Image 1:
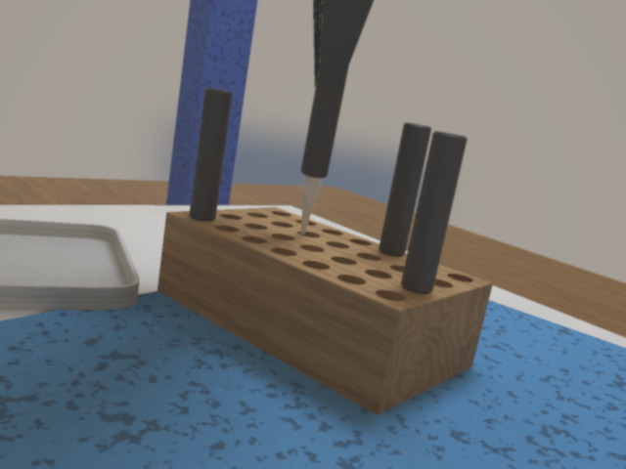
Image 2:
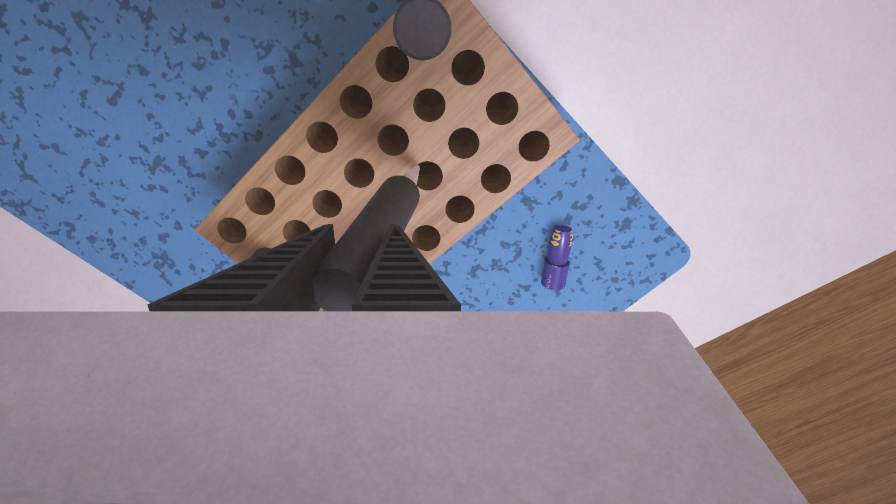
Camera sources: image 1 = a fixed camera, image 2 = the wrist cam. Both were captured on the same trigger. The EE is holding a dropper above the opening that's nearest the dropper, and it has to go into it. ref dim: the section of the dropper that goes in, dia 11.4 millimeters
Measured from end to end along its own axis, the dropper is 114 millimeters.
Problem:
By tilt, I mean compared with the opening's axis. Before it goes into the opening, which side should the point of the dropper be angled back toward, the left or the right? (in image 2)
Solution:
It should be angled back toward the left.

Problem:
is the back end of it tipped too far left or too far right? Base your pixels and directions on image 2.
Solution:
left

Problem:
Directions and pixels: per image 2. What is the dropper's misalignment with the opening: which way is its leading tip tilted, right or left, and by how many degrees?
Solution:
Right, 7 degrees

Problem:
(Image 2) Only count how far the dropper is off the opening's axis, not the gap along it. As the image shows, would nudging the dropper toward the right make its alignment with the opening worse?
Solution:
No

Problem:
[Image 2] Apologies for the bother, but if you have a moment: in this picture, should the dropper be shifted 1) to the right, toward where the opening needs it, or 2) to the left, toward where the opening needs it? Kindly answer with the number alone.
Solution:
1

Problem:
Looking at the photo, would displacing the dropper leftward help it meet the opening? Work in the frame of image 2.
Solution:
No

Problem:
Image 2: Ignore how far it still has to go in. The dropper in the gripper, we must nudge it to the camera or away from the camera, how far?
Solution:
Away from the camera, 3.5 mm.
